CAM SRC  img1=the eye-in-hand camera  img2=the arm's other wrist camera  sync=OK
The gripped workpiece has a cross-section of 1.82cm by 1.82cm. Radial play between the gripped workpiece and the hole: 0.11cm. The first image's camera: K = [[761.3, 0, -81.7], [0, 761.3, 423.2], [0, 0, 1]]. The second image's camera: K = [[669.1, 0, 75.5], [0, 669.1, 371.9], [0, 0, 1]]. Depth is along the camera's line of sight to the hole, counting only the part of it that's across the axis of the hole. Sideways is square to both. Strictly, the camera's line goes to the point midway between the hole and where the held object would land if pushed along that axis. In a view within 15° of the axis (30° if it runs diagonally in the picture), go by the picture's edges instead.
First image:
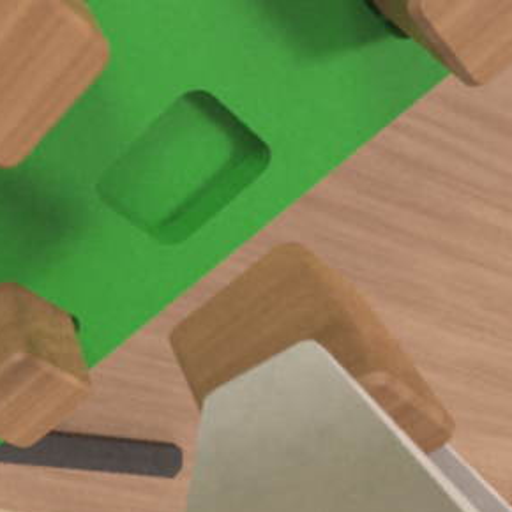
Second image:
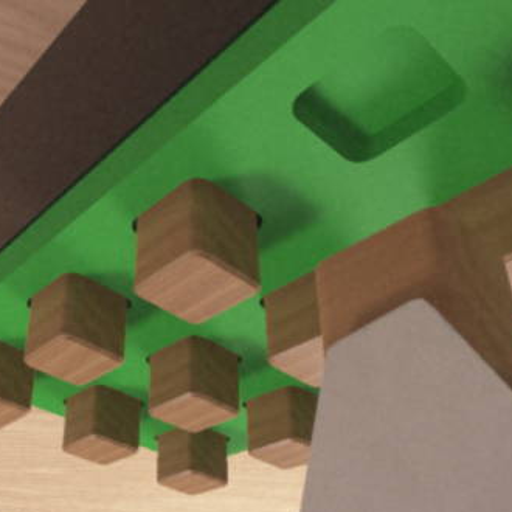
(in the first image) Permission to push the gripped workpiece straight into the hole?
Yes. It's lined up and straight, so slide it straight in.

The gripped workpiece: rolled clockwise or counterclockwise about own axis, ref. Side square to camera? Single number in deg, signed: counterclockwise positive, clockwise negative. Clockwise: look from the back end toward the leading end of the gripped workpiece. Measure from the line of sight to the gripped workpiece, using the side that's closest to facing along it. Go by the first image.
16
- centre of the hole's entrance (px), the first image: (182, 174)
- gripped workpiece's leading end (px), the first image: (263, 316)
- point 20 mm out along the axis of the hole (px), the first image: (228, 257)
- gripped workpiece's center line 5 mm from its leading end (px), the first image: (279, 344)
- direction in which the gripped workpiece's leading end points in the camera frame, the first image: [-0.08, -0.76, 0.65]
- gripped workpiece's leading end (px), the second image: (406, 262)
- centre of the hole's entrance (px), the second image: (377, 101)
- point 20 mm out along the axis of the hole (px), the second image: (395, 197)
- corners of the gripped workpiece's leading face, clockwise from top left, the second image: (315, 263), (433, 202), (500, 260), (383, 309)
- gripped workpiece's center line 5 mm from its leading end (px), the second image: (411, 292)
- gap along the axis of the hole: 31.6 mm
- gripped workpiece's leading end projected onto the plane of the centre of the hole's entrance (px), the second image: (375, 100)
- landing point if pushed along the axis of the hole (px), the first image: (184, 175)
